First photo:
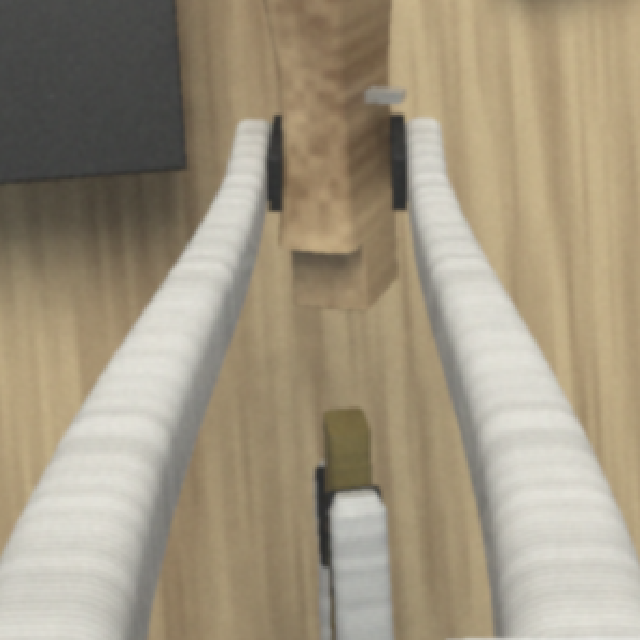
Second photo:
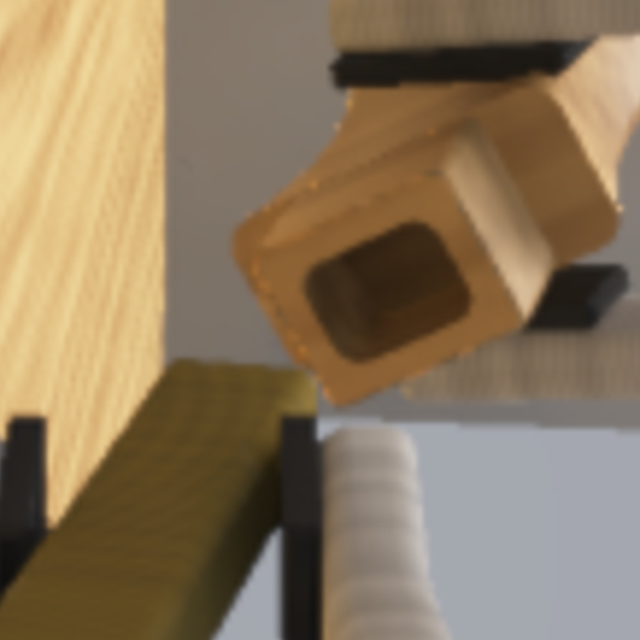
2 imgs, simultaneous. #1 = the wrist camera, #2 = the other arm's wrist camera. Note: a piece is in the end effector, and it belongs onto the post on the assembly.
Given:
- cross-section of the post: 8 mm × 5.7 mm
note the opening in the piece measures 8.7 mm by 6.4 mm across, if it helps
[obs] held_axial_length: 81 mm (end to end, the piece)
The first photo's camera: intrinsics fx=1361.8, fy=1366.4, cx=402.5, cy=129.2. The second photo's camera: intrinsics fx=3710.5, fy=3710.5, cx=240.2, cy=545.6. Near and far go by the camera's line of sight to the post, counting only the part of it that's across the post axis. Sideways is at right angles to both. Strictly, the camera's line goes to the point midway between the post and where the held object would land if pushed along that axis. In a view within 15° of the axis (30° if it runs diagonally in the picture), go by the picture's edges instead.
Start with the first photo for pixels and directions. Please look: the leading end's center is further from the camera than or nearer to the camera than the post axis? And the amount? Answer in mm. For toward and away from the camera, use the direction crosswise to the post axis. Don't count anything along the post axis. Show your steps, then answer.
The first photo: leading end at (347, 291), post at (346, 421)
The second photo: leading end at (386, 293), post at (238, 416)
Let g be the gap along the axis, d the offset away from the first photo's camera, and s the offset to the right in the first photo
s ≈ 0.7 mm
In the first photo it looks 16.6 mm out along the axis: 0.9 g + 0.44 d = 16.6
In the second photo it looks 3.3 mm across the axis (right is positive): -0.79 d + 0.61 s = 3.3
Solving: g = 20.2 mm, d = -3.6 mm
Final answer: nearer, 3.6 mm

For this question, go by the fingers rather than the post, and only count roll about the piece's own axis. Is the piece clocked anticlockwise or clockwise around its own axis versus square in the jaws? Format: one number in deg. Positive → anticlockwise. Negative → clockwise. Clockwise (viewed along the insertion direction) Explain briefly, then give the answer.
Across its leading end, its midline runs from (311, 287) to (384, 294)
Square in the fingers, that would run from (308, 293) to (386, 289)
So it's rolled about 21° clockwise
Final answer: -21

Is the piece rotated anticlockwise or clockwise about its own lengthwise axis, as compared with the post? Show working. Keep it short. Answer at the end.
Across its leading end, its midline runs from (311, 287) to (384, 294)
Matched to the post, that would run from (309, 295) to (386, 287)
So it's rolled about 30° clockwise
Final answer: clockwise

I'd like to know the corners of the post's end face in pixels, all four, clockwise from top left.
(321, 410), (362, 406), (371, 432), (329, 436)

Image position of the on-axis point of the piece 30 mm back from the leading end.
(335, 67)

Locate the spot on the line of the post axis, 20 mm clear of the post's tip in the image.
(342, 283)

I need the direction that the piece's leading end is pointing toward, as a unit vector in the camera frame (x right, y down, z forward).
[0.04, 0.96, 0.26]

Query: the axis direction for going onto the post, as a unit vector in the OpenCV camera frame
[0.02, 0.97, 0.24]

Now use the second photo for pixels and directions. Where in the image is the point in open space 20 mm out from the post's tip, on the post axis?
(320, 285)

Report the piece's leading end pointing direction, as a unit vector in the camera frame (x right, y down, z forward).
[-0.25, 0.41, -0.88]

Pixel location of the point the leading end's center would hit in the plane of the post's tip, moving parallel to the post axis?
(310, 425)

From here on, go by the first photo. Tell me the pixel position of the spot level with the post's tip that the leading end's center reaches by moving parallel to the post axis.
(351, 433)

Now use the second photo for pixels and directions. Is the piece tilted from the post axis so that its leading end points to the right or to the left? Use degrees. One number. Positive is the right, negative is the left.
0

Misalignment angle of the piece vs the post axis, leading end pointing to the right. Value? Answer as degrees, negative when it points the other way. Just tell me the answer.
0
